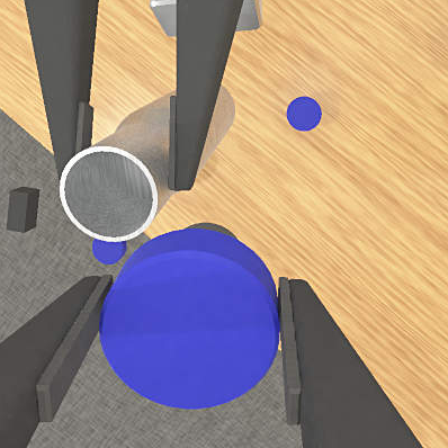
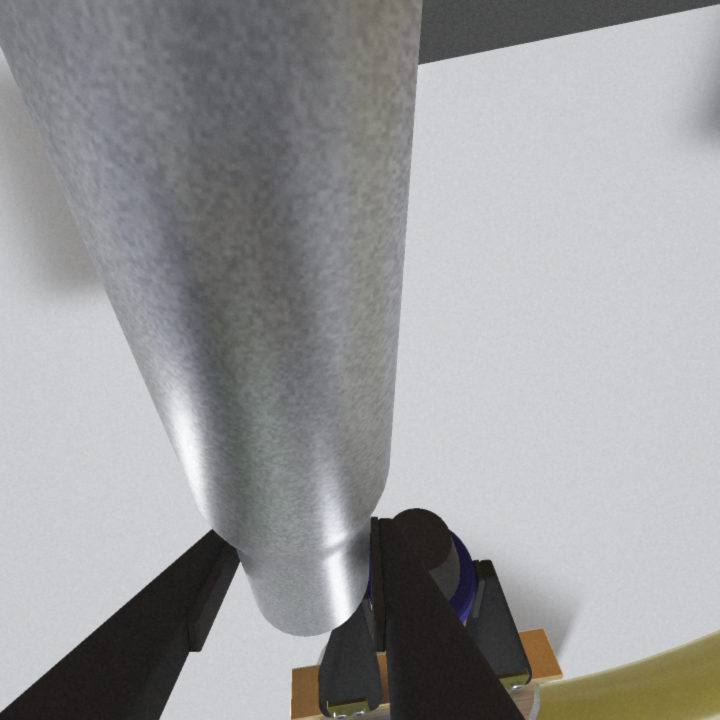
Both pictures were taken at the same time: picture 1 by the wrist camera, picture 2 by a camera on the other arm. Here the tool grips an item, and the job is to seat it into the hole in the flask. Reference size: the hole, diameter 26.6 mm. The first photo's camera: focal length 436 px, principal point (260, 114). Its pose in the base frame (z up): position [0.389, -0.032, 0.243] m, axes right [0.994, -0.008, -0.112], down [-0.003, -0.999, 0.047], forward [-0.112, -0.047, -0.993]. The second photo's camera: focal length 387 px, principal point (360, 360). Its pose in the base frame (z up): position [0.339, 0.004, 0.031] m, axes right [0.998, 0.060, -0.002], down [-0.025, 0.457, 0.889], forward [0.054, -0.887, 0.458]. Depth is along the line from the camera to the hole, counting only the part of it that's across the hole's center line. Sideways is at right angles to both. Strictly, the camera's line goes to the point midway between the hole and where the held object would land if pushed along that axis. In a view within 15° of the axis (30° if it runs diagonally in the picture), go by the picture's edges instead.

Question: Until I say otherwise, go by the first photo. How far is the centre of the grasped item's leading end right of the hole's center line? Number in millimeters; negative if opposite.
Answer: 31.9
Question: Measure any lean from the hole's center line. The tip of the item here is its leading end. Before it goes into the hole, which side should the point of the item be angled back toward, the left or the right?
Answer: It should be angled back toward the right.
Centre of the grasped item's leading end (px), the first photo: (206, 257)
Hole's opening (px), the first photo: (108, 195)
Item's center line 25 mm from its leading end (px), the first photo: (192, 320)
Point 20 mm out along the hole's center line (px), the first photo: (72, 226)
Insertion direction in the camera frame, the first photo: [0.10, -0.21, 0.97]
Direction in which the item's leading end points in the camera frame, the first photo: [-0.01, -0.21, 0.98]
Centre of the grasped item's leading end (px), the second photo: (418, 537)
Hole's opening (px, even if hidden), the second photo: (311, 569)
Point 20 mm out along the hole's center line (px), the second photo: (316, 603)
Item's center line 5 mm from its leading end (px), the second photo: (418, 546)
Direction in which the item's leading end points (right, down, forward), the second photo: [-0.10, -0.79, -0.60]
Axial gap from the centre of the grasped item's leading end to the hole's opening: 10.9 mm
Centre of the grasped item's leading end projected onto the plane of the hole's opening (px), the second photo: (421, 517)
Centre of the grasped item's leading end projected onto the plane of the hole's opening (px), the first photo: (214, 237)
